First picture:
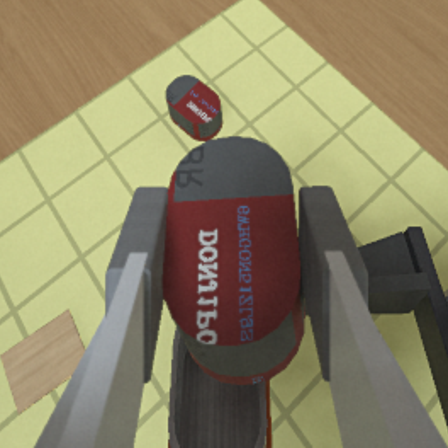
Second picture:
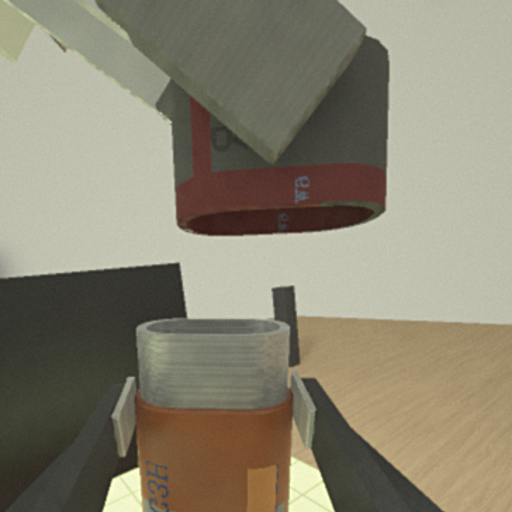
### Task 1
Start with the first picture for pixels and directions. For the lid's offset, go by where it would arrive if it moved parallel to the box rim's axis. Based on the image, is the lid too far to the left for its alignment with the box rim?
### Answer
No

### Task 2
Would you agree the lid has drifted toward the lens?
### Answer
No

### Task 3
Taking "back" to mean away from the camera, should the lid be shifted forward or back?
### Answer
forward

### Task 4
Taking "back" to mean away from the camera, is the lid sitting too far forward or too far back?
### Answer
too far back

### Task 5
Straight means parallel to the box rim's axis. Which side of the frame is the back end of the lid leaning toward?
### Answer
Left
